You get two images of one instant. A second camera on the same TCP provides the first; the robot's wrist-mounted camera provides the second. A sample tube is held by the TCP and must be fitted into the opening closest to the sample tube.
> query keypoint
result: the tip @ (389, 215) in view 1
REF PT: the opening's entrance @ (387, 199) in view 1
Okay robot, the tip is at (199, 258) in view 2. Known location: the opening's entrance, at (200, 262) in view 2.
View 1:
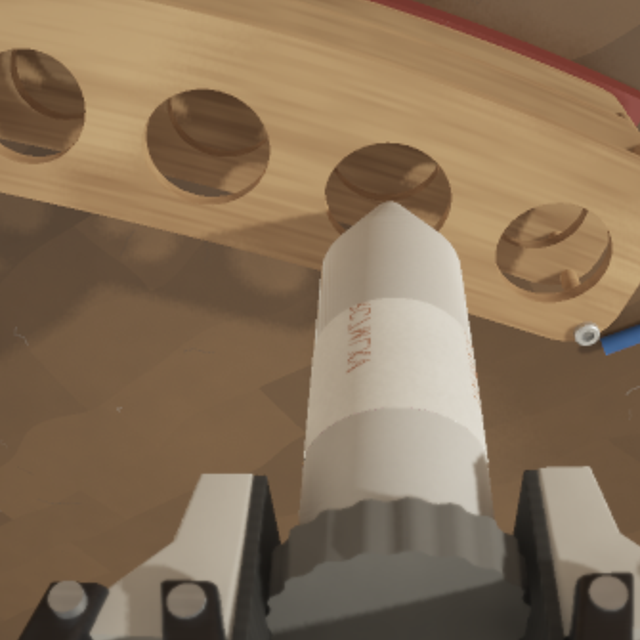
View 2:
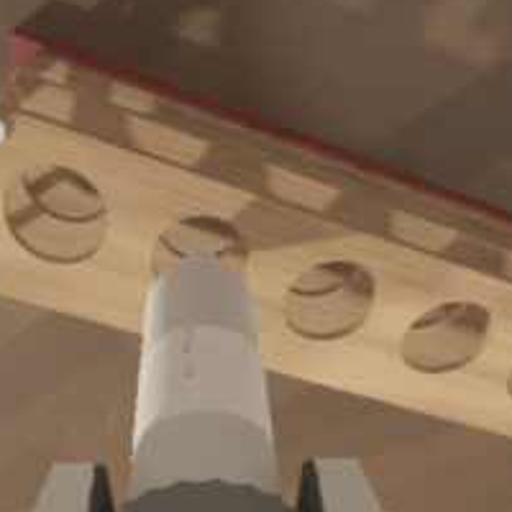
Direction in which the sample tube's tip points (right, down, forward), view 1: [0.01, -0.72, 0.69]
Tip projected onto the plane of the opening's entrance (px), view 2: (199, 254)
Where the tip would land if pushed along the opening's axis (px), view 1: (389, 209)
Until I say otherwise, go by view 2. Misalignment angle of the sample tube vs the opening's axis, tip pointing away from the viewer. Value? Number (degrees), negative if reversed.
0
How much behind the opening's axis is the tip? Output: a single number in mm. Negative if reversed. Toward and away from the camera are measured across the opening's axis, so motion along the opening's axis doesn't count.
-2.6
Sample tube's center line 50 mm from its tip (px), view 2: (201, 372)
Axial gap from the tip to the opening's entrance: 2.3 mm
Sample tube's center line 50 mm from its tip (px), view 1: (393, 358)
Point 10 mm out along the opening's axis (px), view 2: (201, 281)
